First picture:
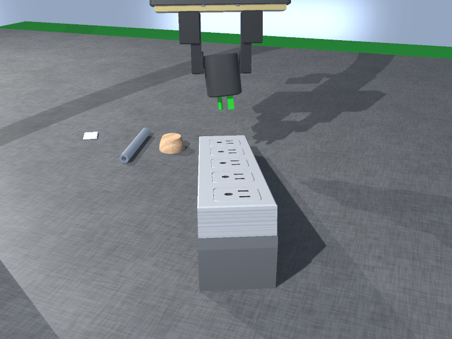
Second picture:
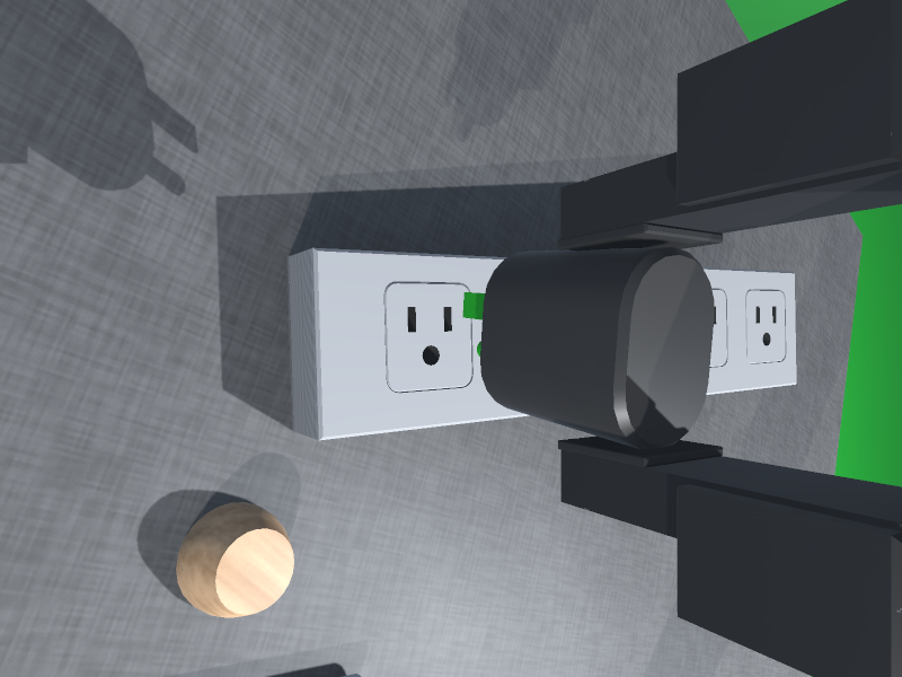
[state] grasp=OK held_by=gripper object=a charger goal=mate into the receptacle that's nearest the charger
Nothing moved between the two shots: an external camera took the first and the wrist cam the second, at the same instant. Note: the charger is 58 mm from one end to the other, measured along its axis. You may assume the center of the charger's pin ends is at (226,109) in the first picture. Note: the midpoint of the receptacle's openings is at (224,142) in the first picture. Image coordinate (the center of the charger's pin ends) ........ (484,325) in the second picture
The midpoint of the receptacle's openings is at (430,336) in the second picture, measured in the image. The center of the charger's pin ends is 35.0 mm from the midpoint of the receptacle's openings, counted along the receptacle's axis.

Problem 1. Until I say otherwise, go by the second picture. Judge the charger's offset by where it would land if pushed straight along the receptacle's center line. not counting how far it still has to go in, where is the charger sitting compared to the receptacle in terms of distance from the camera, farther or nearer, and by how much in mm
nearer, 4 mm
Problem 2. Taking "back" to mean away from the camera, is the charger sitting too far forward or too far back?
too far forward
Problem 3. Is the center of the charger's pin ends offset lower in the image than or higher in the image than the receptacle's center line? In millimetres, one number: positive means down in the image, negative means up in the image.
-2
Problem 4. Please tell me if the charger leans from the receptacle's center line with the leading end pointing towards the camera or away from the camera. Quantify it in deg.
1° towards
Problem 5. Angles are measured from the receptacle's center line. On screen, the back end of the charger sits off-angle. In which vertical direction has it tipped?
Down
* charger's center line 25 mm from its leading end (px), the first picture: (223,85)
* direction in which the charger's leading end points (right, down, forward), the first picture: [0.12, 0.95, 0.28]
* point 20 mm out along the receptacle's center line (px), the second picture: (466,335)
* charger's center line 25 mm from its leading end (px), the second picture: (550,334)
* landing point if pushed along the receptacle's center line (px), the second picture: (417,328)
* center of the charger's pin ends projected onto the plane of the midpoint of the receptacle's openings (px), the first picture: (226,141)
